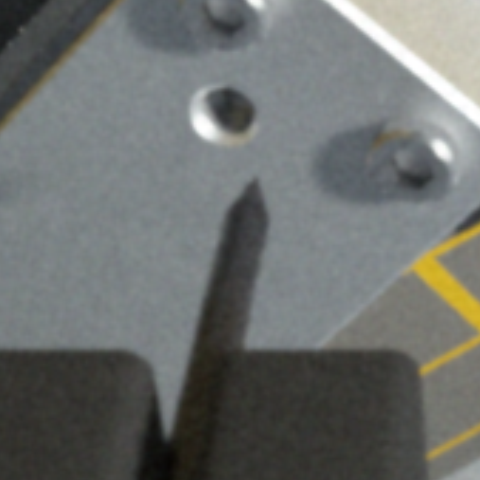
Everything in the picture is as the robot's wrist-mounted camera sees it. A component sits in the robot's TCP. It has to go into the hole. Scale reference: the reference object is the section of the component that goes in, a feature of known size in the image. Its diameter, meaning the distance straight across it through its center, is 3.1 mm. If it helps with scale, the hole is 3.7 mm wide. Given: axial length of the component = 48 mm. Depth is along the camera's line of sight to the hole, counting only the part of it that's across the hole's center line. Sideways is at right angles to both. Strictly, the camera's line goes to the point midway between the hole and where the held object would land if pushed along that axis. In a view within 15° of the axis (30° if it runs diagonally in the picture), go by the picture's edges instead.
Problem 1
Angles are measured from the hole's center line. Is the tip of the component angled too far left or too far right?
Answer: Too far left
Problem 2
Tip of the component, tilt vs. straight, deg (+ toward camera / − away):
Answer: -5°
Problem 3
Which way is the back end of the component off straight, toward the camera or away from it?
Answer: Toward the camera, by 5°.
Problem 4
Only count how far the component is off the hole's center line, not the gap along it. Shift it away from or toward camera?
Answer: Away
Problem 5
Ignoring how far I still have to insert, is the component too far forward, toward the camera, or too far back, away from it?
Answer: It's too far forward.
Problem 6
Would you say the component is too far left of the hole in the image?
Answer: No
